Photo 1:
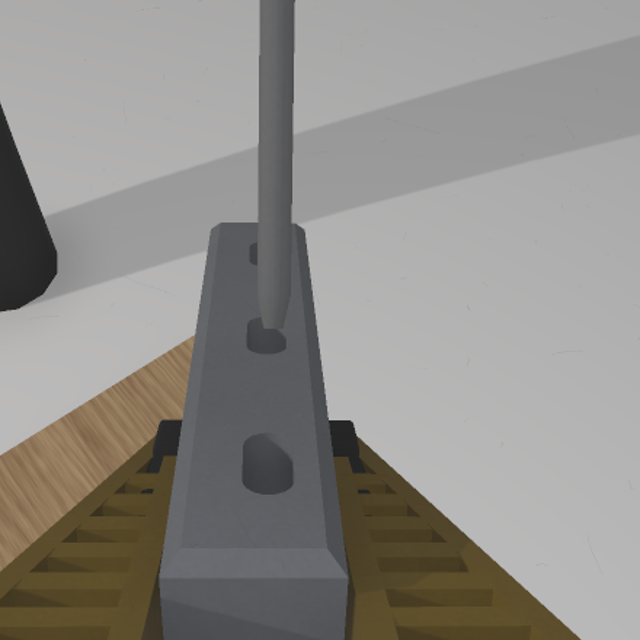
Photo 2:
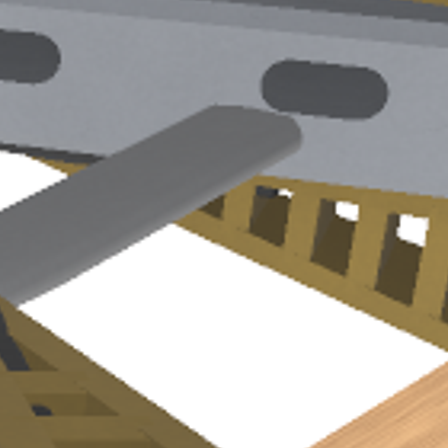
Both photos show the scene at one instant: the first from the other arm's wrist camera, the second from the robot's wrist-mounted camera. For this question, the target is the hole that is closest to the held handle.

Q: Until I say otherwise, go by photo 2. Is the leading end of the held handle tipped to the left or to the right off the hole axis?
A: Right
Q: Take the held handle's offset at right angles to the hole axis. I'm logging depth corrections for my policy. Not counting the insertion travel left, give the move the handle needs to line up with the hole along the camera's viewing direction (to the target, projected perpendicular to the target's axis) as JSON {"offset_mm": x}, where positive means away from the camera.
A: {"offset_mm": 1}
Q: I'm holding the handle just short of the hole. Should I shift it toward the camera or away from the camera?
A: I should shift it away from the camera.
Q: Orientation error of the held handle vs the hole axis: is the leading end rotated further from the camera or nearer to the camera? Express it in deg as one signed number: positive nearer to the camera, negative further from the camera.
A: -1
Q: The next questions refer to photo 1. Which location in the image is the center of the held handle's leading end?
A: [273, 326]
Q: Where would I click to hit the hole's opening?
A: [268, 462]
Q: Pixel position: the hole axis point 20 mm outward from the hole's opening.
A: [269, 318]
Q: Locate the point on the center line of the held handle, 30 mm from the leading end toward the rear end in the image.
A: [275, 72]
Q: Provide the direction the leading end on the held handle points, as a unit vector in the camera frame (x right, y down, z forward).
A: [-0.01, 0.99, 0.17]
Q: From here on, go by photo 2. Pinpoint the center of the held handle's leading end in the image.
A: [267, 121]
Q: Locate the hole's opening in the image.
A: [323, 90]
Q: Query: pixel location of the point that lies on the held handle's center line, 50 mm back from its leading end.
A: [37, 243]
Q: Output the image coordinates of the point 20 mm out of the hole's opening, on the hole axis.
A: [318, 142]
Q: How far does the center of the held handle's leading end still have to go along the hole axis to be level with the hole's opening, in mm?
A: 16 mm
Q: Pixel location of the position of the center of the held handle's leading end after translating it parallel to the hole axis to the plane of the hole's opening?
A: [274, 80]
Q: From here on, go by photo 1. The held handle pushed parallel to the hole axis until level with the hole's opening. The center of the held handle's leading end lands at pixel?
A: [272, 438]
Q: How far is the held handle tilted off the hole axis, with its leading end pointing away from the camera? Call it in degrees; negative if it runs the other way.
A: -21
